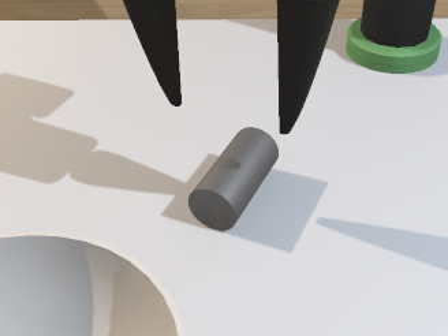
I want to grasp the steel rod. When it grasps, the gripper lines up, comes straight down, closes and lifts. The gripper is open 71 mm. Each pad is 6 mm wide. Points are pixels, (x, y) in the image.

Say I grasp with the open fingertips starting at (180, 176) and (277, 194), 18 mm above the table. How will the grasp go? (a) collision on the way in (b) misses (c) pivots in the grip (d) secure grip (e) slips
d
